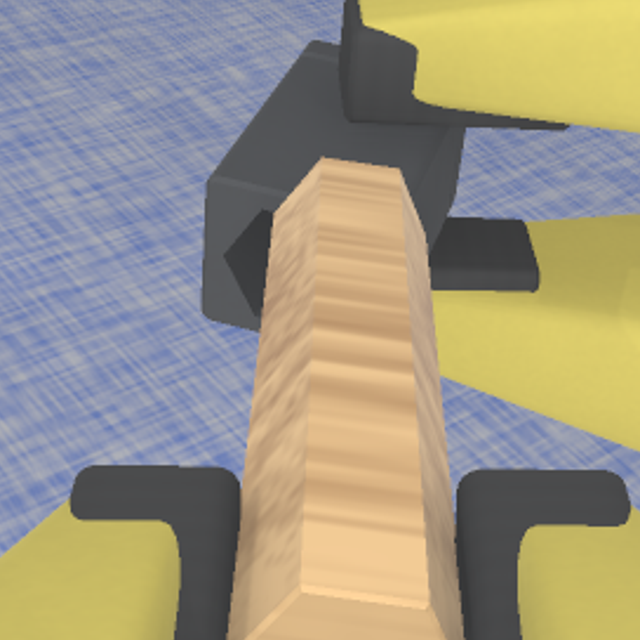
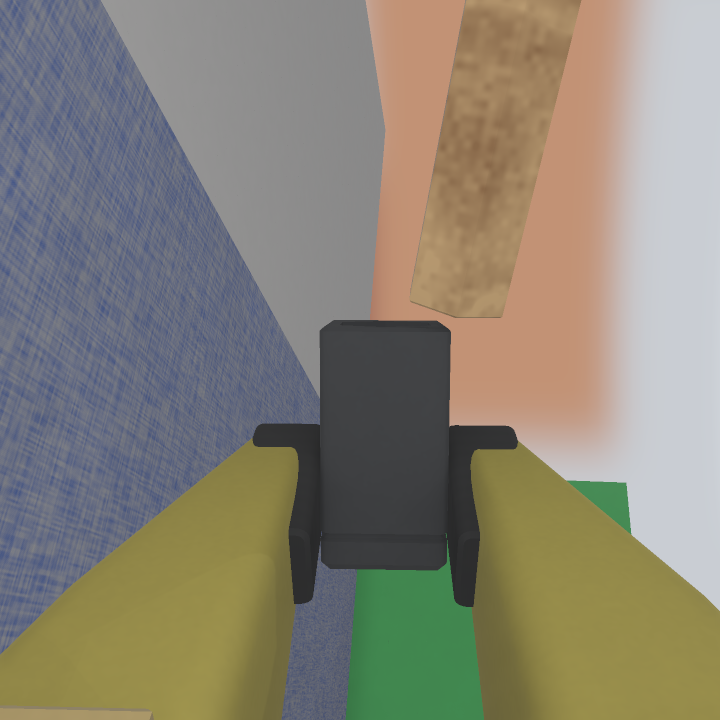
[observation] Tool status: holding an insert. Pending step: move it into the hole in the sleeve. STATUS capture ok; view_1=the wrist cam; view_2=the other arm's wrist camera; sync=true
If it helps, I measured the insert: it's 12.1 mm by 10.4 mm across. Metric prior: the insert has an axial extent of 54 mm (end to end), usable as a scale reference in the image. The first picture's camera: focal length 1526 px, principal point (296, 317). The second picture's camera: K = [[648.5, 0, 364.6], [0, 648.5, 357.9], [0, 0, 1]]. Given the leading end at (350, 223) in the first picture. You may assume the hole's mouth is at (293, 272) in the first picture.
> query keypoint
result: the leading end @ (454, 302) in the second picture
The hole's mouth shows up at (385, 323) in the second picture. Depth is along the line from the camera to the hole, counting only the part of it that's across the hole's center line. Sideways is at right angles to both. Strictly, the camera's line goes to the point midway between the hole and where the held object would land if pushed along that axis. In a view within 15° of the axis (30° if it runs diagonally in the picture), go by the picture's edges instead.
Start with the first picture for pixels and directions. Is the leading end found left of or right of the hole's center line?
Right
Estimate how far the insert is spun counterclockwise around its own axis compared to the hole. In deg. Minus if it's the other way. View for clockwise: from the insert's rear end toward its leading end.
-3
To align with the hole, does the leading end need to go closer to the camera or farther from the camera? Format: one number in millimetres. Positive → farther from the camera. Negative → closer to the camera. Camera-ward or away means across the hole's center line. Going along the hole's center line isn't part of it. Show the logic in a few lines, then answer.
The first picture: leading end at (350, 223), hole at (293, 272)
The second picture: leading end at (454, 302), hole at (385, 323)
Let g be the gap along the axis, d the offset away from the first picture's camera, and s the offset to the right in the first picture
s ≈ 1.9 mm
In the first picture it looks -5.6 mm out along the axis: 0.61 g + 0.79 d - 0.01 s = -5.6
In the second picture it looks 2.4 mm out along the axis: 1.0 g + 0.02 d - 0.06 s = 2.4
Solving: g = 2.7 mm, d = -9.1 mm
Answer: +9.1
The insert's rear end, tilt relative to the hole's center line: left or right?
Right
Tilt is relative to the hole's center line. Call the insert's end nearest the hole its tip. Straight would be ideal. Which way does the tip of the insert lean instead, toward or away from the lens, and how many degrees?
Away from the lens, 14°
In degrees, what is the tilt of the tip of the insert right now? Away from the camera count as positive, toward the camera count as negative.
+14°
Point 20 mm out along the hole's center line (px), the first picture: (208, 416)
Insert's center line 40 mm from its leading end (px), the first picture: (348, 515)
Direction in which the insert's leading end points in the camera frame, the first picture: [0.03, -0.46, 0.89]
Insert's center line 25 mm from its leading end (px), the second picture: (505, 68)
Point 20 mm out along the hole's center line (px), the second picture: (386, 157)
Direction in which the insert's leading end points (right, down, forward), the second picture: [-0.15, 0.91, 0.38]
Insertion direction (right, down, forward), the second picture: [0.00, 0.99, 0.11]
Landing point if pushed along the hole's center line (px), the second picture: (453, 326)
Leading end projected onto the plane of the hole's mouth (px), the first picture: (359, 206)
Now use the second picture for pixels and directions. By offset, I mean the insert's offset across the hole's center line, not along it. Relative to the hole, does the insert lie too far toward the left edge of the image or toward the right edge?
It lies too far toward the right edge.
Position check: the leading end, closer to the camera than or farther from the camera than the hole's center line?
Closer
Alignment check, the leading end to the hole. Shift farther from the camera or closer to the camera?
Farther
